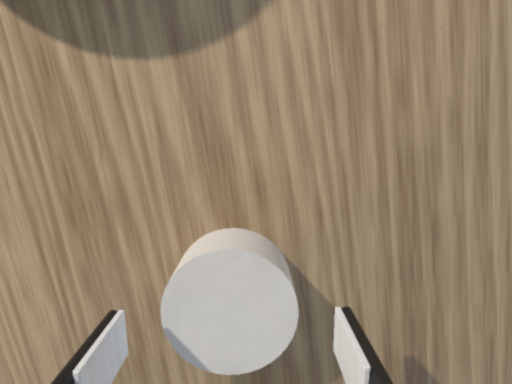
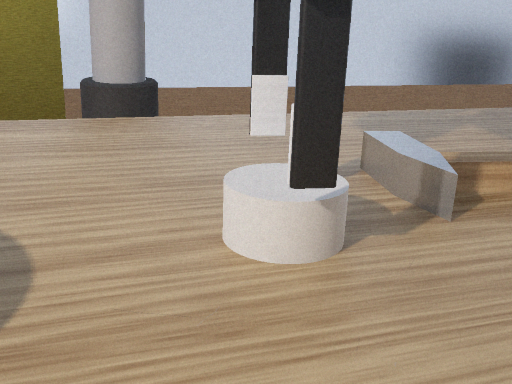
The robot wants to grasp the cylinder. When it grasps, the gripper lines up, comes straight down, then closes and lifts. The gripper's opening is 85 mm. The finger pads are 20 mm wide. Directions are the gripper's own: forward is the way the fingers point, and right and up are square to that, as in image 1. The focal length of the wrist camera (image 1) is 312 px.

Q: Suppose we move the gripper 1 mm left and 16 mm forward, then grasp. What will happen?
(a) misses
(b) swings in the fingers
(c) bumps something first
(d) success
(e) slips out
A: d

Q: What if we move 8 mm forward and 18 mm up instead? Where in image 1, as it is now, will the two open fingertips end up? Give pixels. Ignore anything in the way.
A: (130, 281) and (330, 278)

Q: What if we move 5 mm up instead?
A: (125, 320) and (334, 316)
